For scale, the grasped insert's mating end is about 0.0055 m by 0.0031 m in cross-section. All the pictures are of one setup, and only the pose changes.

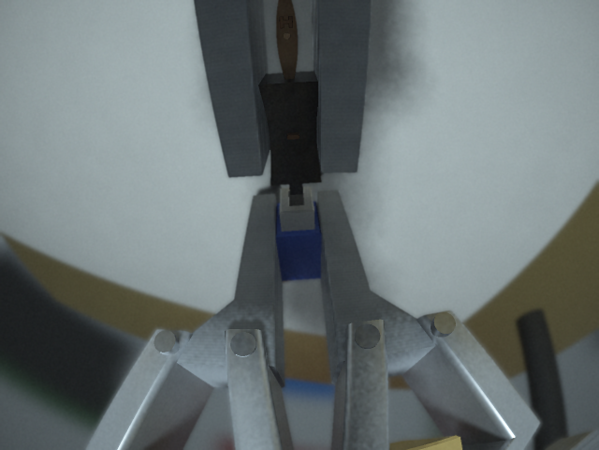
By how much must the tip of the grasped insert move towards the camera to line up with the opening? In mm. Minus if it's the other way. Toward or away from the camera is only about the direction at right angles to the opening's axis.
-0.2
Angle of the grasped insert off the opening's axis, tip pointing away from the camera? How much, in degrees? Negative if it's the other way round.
0
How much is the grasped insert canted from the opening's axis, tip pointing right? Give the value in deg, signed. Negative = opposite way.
0
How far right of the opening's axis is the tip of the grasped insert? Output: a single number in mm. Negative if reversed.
+0.2
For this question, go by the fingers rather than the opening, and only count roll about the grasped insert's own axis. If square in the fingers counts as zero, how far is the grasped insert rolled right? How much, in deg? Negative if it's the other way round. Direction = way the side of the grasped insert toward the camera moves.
+3
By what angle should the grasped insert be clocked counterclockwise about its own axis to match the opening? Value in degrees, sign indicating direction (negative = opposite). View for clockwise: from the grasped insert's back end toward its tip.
0
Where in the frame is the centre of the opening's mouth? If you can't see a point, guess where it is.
[296, 198]
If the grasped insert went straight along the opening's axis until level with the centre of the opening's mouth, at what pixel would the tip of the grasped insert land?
[296, 198]
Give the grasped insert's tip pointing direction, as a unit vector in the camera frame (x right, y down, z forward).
[0.04, 0.75, 0.66]

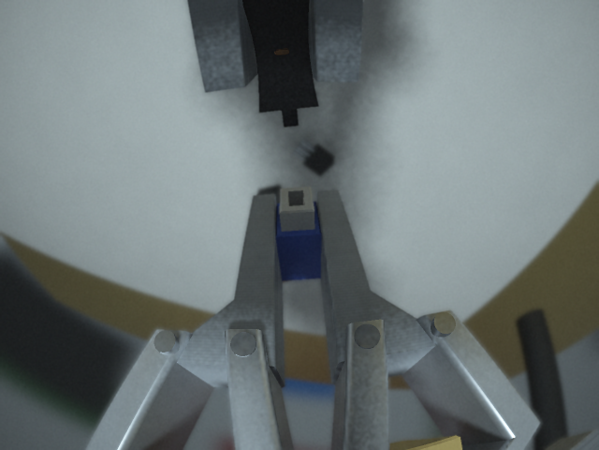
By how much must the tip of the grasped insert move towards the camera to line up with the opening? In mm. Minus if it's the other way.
+0.1
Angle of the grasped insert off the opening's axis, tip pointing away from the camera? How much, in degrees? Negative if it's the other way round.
+3
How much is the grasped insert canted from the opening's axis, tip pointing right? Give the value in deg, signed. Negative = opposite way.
+3
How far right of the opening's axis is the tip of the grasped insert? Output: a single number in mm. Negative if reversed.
0.0
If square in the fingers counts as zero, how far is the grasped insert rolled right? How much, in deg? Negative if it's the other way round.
0
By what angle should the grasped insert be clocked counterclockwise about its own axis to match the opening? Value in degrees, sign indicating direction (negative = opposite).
0
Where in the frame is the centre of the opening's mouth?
[296, 198]
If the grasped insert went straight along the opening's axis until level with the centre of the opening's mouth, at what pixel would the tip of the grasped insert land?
[295, 197]
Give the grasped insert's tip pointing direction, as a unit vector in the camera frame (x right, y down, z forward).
[0.09, 0.72, 0.69]

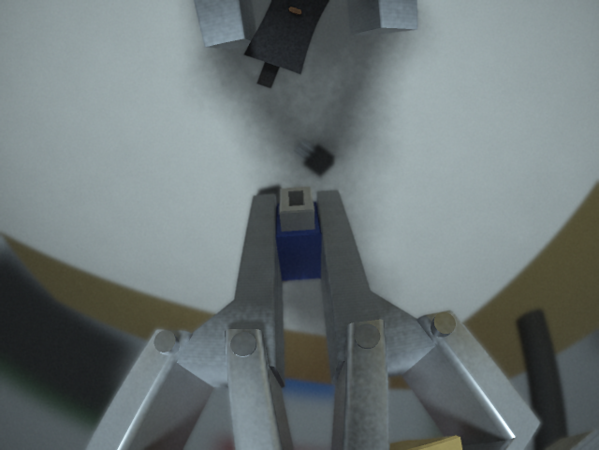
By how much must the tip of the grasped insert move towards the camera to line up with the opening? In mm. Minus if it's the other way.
+1.7
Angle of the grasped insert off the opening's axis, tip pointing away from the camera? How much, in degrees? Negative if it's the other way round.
-3
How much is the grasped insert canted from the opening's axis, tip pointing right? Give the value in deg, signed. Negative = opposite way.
-25
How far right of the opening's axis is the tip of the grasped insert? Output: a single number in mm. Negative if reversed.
-4.8
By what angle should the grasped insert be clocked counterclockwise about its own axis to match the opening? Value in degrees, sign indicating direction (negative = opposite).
-1
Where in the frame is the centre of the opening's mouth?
[296, 198]
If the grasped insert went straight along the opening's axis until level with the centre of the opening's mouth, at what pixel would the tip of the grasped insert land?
[276, 195]
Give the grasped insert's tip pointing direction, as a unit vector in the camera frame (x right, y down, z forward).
[-0.38, 0.75, 0.54]

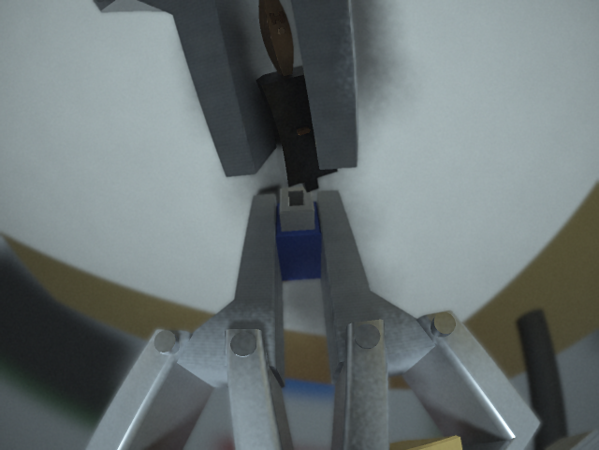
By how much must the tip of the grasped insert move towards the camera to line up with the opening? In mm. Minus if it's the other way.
-0.8
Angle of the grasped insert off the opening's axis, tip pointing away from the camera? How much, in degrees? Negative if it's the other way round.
0
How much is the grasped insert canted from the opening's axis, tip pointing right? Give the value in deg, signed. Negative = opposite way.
+9
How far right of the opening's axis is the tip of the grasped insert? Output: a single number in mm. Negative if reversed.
+3.4
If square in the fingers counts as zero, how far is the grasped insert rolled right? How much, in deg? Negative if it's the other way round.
+26
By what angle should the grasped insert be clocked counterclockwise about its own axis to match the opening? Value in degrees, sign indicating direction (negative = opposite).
-13
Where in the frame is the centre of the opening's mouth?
[296, 198]
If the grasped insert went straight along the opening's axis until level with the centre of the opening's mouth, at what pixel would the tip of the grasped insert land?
[310, 199]
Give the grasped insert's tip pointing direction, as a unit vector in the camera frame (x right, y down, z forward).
[0.20, 0.74, 0.65]

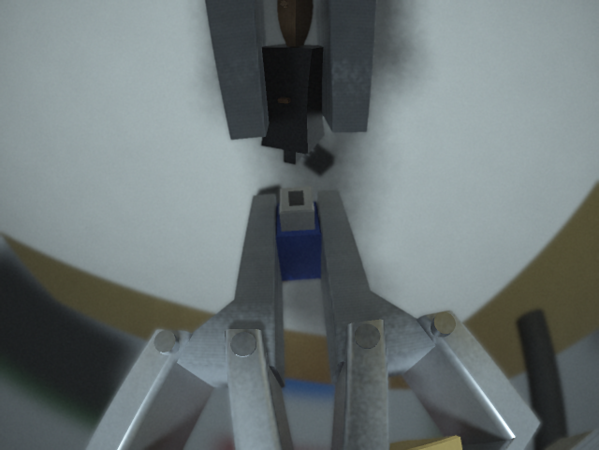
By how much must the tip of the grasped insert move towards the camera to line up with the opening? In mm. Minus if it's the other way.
+3.3
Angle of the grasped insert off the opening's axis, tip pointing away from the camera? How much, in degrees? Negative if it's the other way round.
0
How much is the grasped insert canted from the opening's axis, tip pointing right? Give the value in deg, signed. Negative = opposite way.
-4
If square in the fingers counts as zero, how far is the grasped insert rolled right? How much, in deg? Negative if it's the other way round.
-24
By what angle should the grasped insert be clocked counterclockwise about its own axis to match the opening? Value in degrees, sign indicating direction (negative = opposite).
+24
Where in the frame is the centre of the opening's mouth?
[296, 198]
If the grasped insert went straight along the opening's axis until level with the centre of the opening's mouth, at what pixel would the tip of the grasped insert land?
[295, 190]
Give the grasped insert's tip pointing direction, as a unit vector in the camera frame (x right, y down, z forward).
[-0.02, 0.76, 0.65]

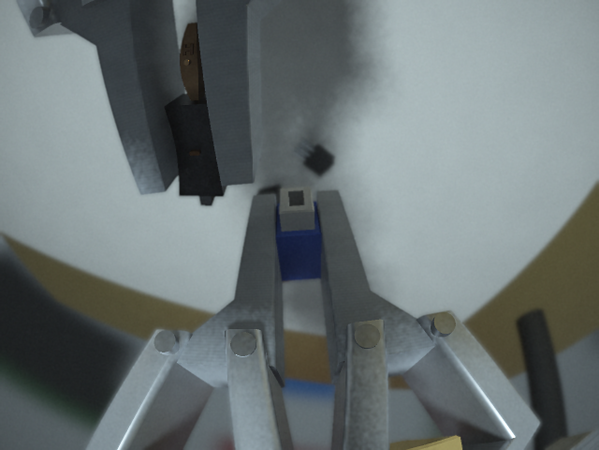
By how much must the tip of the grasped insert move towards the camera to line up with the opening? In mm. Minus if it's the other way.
+5.7
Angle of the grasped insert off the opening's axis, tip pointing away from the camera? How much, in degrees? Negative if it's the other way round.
-1
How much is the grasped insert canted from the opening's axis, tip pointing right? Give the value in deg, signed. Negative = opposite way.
-7
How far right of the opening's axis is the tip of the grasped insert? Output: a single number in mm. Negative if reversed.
-21.6
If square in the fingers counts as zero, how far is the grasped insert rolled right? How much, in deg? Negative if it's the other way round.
0
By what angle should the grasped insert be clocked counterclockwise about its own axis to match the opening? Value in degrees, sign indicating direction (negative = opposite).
0
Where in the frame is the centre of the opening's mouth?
[296, 198]
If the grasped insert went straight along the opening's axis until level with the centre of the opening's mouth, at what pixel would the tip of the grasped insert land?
[209, 201]
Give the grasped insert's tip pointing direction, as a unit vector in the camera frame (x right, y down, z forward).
[-0.06, 0.78, 0.62]

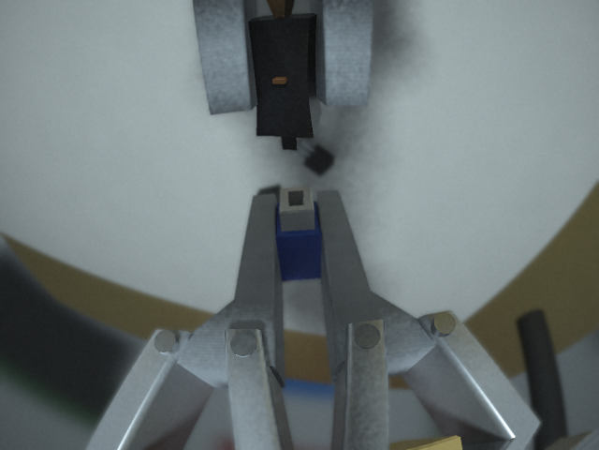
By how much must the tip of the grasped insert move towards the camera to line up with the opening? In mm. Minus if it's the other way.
-1.5
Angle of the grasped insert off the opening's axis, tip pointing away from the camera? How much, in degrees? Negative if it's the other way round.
+6
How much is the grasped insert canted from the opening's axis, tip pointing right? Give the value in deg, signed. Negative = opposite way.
+1
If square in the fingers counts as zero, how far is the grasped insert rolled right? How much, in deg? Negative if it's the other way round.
-14
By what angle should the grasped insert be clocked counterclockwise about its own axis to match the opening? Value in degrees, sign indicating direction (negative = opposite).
+14
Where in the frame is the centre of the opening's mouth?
[296, 198]
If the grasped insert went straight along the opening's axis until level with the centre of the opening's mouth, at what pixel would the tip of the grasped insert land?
[296, 201]
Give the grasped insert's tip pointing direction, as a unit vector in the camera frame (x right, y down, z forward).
[0.05, 0.68, 0.73]

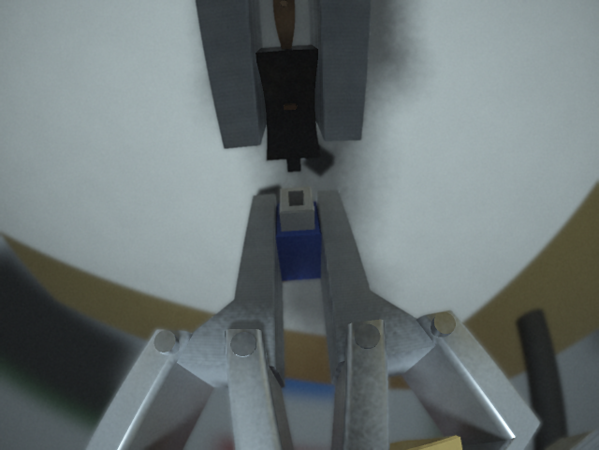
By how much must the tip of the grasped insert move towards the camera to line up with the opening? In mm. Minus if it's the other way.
0.0
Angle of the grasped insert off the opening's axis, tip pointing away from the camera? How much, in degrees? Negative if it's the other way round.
0
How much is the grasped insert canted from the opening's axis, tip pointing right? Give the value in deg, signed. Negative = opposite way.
0
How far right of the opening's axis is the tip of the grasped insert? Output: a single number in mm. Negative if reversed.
0.0
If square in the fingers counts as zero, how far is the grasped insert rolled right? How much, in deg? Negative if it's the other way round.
0
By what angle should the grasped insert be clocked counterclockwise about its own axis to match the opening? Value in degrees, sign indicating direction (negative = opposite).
0
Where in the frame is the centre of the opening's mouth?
[296, 198]
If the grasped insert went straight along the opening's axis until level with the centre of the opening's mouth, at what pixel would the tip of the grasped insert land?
[296, 198]
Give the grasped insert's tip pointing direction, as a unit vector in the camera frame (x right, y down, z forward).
[0.04, 0.75, 0.66]
